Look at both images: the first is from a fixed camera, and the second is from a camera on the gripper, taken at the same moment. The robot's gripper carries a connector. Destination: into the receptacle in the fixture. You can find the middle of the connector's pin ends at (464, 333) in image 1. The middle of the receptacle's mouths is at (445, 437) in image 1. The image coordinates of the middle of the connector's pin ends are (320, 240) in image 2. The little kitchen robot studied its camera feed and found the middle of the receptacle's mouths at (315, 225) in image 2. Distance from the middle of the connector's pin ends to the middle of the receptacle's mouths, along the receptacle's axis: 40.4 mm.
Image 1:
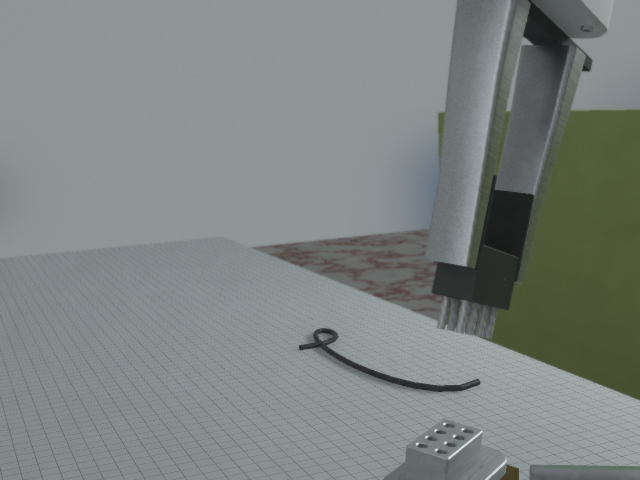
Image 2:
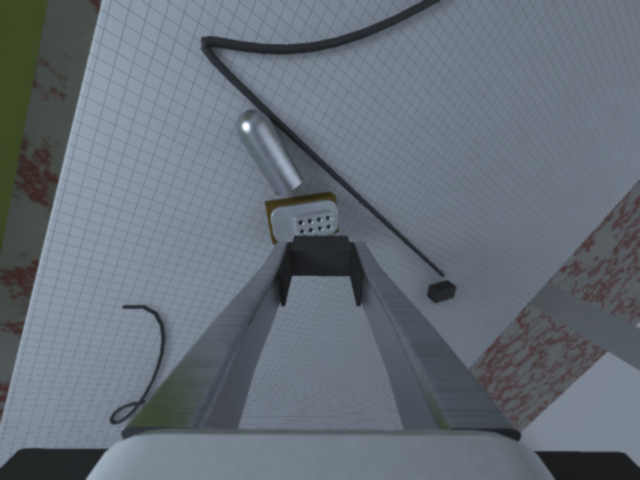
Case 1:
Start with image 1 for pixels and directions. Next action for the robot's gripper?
Swing the connector's rear end 5.5 degrees left and 16.4 degrees to the near side, pivoting on its leading end. Twist it 5.5 degrees counterclockwise, as seen from its rear end. Move the connector 3.1 mm left and 6.6 mm to the near side. Then guide it straight in.
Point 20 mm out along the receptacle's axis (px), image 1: (450, 388)
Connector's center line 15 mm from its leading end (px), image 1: (472, 295)
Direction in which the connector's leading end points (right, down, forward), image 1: [-0.21, 0.98, -0.06]
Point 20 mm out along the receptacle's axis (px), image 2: (322, 231)
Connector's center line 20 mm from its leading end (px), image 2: (320, 252)
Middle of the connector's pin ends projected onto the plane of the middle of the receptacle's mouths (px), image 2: (306, 226)
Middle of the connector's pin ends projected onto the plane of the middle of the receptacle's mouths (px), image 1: (454, 431)
